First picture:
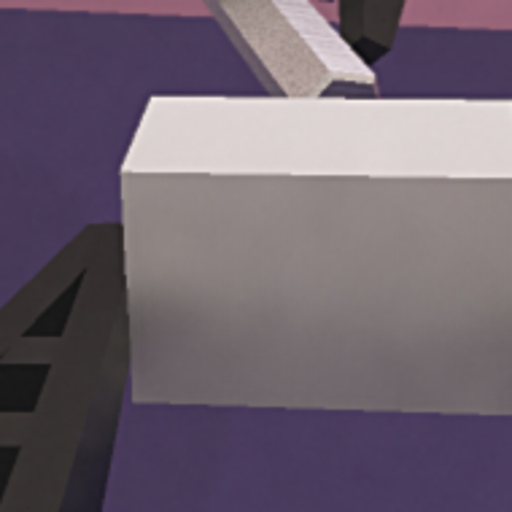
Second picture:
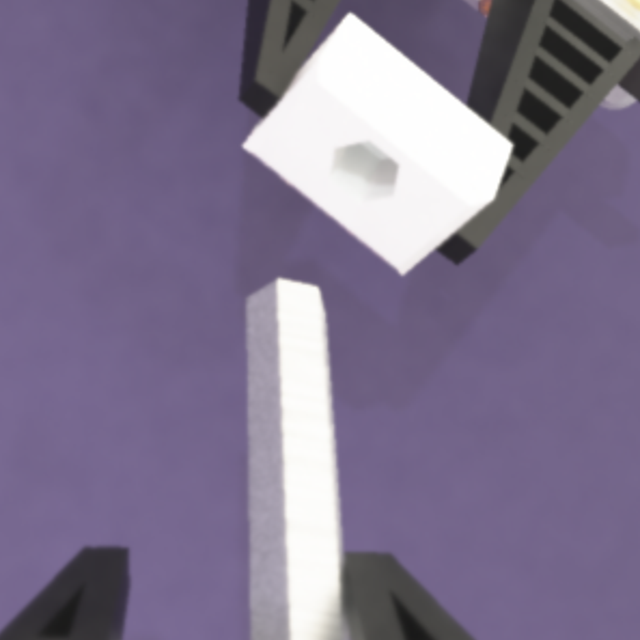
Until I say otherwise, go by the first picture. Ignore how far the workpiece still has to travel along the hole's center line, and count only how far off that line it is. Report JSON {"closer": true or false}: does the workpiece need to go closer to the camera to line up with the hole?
{"closer": true}
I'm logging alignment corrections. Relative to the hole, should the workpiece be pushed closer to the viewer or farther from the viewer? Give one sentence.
It should be pushed closer to the viewer.
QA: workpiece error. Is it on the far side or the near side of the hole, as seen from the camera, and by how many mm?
Far side, 5 mm
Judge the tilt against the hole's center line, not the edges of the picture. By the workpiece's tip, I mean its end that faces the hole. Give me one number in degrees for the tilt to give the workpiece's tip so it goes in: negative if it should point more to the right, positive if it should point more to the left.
+22°
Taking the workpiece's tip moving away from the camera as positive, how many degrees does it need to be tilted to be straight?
-2°
